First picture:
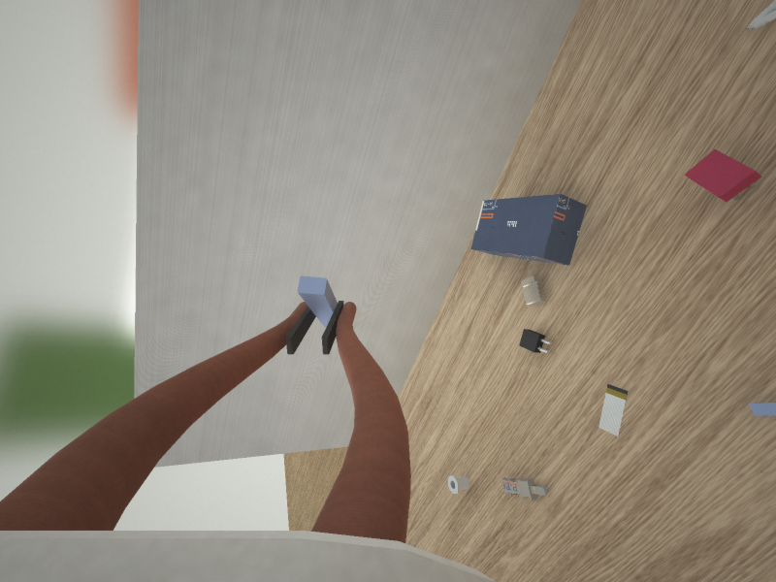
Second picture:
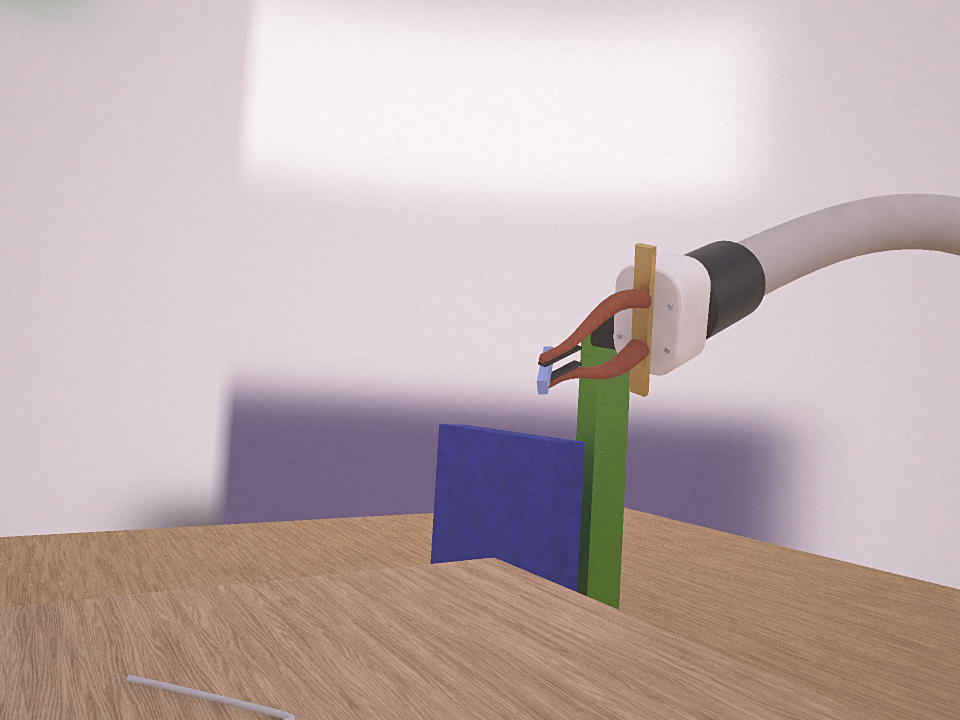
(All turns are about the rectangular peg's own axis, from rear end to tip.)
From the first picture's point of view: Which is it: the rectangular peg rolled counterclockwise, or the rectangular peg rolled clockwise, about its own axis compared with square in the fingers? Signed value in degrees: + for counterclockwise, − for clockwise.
-5
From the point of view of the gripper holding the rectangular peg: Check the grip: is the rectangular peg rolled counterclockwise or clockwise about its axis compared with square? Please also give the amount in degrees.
clockwise, 5 degrees
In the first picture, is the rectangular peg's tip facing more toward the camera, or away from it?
away
